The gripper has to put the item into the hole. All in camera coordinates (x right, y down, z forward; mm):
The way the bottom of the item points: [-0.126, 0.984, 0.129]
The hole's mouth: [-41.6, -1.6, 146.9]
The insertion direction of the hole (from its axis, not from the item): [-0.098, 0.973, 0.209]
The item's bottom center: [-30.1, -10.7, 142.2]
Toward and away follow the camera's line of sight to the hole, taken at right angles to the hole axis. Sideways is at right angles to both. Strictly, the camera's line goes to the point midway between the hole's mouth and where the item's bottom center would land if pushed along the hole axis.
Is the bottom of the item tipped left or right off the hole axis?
Left
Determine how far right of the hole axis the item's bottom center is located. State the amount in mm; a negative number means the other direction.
+9.6
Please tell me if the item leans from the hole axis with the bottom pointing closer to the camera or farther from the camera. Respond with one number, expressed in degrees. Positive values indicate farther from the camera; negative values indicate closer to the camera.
-4
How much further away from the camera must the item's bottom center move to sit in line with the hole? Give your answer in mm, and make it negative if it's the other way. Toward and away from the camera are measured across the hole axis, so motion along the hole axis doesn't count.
+5.1
